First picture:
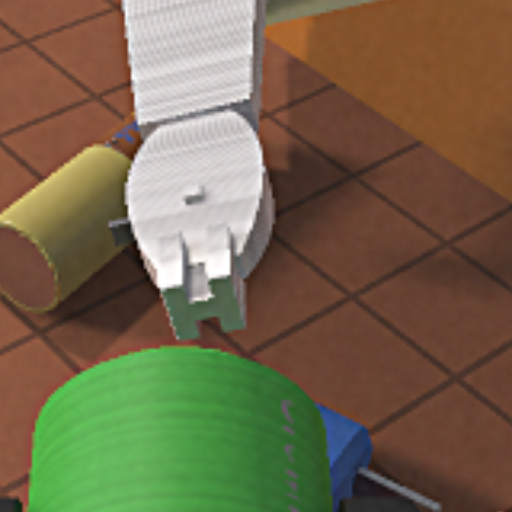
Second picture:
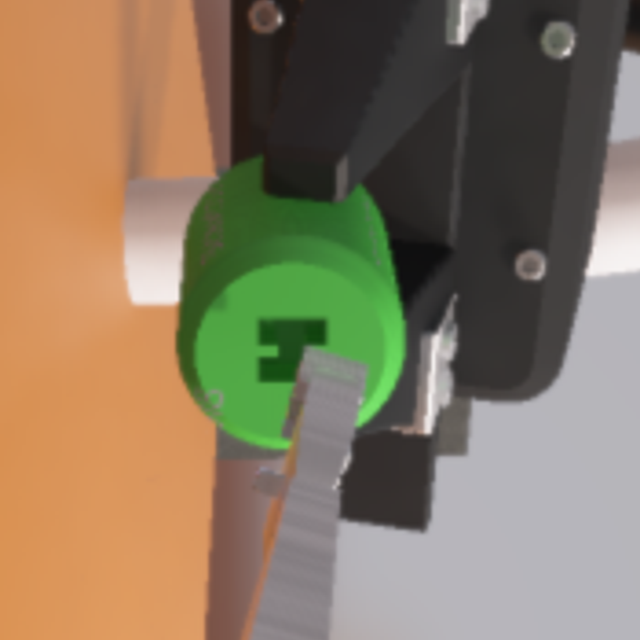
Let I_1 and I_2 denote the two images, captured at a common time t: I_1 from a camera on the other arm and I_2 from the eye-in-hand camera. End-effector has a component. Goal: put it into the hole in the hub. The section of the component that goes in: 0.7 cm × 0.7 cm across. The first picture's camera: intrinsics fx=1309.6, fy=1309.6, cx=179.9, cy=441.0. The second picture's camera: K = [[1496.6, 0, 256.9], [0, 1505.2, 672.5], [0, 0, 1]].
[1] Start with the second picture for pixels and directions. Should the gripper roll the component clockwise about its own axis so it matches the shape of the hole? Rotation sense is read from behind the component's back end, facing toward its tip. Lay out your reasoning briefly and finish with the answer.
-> Across its tip, its midline runs from [297, 372] to [359, 391]
Matched to the hole, that would run from [296, 379] to [360, 384]
So it's rolled about 15° clockwise
Answer: No
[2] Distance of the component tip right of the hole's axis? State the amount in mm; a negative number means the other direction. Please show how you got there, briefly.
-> Tip at [328, 382], hole at [292, 351]
Gap along the axis ≈ 11.2 mm
Pushed straight in, it lands at [323, 337]
Its miss has a component of 32.6 px right
Scale that way ≈ 8.73 px/mm
Offset = 32.6 / 8.73 = 3.7 mm
Answer: +3.7
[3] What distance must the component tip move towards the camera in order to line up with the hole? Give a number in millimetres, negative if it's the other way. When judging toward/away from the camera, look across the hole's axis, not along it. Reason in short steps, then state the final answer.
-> The second picture: tip at [328, 382], hole at [292, 351]
The first picture: tip at [203, 309], hole at [186, 424]
Let g be the gap along the axis, d the offset away from the second picture's camera, and s the offset to the right in the second picture
s ≈ 3.7 mm
In the second picture it looks 3.5 mm out along the axis: 0.43 g + 0.9 d - 0.02 s = 3.5
In the first picture it looks 11.0 mm out along the axis: 0.79 g + 0.07 d + 0.61 s = 11.0
Solving: g = 11.2 mm, d = -1.4 mm
Answer: -1.4
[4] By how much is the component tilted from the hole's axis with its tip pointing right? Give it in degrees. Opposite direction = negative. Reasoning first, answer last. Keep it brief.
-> Tip at [328, 382]
30 mm back along its center line: [299, 529]
If it were straight, that would be at [343, 528]
The difference has a component of 44.5 px left
At about 10.82 px/mm, that's 44.5 / 10.82 = 4.1 mm
Its back end leans asin(4.1 / 30) = 8° that way, so its tip points right
Answer: +8
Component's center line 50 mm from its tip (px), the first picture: [195, 50]
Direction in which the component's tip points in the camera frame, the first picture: [0.01, 0.71, -0.71]
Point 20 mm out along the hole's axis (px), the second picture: [297, 434]
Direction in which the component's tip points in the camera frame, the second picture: [0.13, -0.60, 0.79]
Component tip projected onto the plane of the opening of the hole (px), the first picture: [204, 400]
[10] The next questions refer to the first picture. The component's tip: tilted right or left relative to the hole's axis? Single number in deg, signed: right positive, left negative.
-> 0
